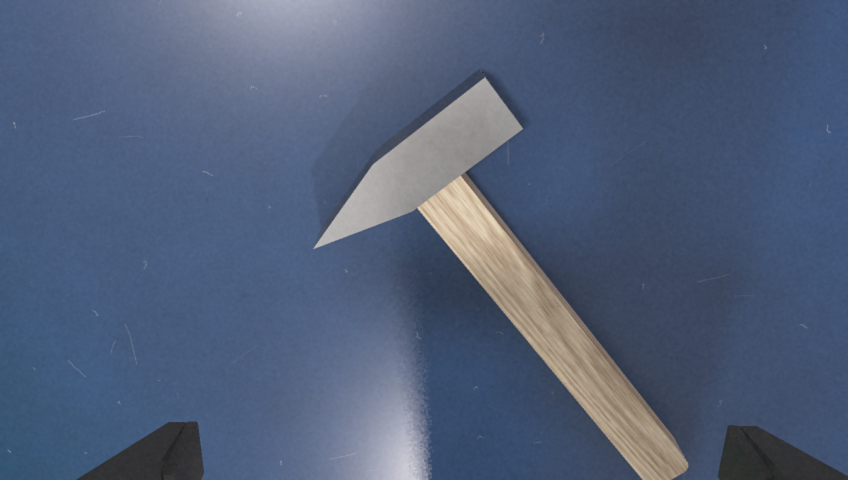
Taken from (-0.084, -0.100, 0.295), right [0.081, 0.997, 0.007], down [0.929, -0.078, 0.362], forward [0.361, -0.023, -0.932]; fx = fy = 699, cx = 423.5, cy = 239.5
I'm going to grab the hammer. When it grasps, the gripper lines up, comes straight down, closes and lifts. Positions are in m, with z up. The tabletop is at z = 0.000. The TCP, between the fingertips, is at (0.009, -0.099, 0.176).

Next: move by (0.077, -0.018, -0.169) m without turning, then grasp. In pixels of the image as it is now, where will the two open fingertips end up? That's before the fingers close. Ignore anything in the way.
(299, 355) and (526, 357)

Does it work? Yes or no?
No

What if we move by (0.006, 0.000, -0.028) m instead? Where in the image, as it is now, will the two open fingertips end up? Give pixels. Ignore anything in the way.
(238, 393) and (674, 396)
